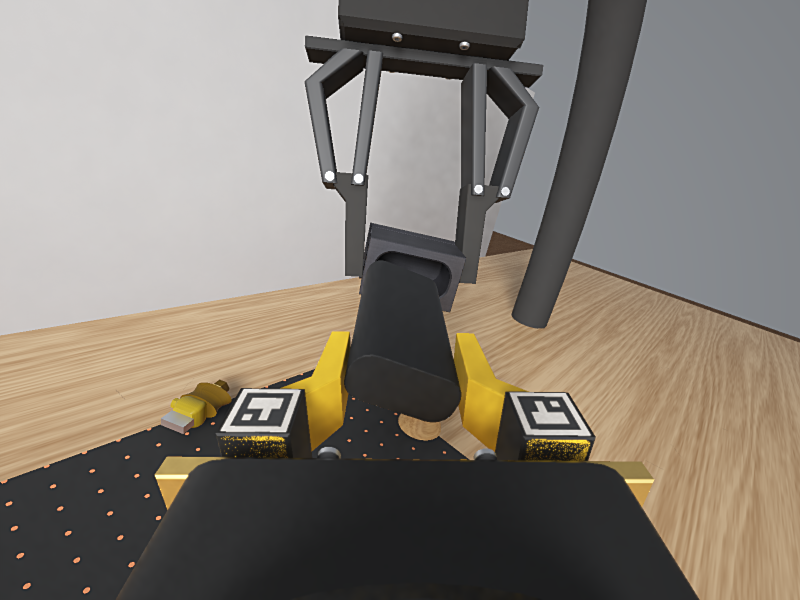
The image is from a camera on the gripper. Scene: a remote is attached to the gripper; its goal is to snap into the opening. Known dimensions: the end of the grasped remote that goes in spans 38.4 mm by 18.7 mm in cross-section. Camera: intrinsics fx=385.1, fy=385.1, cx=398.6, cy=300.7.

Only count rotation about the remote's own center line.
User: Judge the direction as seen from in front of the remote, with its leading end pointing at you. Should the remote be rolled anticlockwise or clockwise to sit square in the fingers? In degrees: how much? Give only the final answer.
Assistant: Clockwise, 22°
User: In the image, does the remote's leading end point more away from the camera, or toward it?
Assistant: Away
